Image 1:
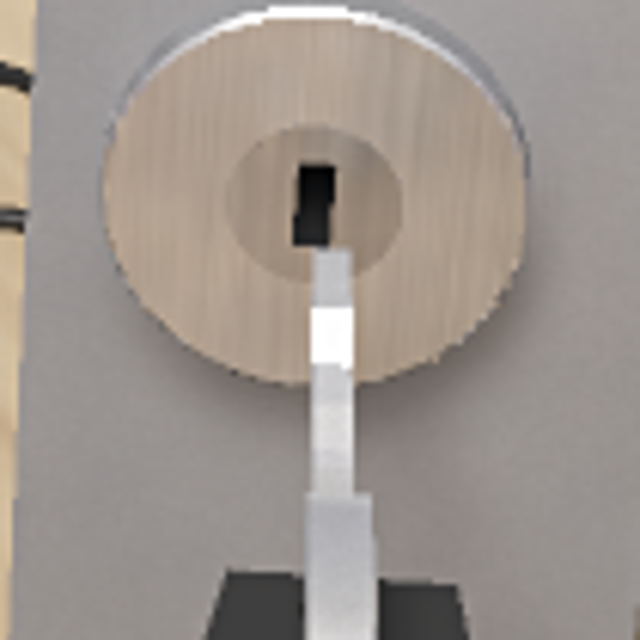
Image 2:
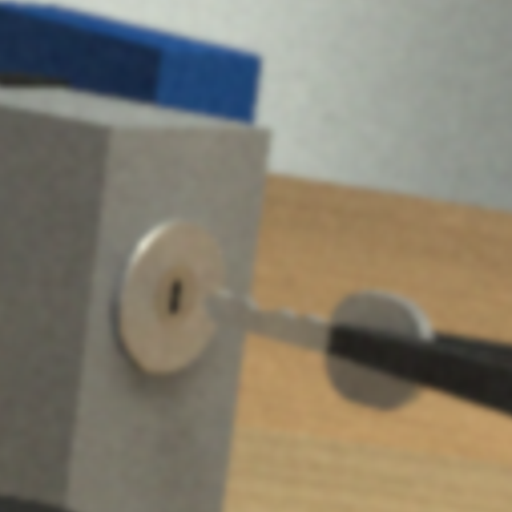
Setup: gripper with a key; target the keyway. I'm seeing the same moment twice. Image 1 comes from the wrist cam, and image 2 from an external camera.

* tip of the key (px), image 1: x=331, y=261
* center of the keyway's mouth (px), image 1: x=314, y=205
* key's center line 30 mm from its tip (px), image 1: x=333, y=591
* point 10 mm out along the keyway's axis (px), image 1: x=307, y=291
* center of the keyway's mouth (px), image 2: x=175, y=297
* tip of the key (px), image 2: x=207, y=302
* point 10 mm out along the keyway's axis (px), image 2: x=214, y=306
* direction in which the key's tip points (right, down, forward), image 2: [-0.69, -0.22, 0.69]
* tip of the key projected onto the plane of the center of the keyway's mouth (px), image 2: x=180, y=295
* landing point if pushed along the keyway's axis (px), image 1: x=334, y=203
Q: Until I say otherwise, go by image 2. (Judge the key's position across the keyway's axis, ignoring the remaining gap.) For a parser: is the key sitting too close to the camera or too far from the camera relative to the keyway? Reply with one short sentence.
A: It is too far from the camera.
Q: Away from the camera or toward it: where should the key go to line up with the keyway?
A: Toward it
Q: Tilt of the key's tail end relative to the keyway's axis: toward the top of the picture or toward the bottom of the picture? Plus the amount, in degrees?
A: down, 2°
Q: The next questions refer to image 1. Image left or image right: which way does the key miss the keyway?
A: Image right
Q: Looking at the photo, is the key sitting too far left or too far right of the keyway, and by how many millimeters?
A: Too far right, 1.4 mm
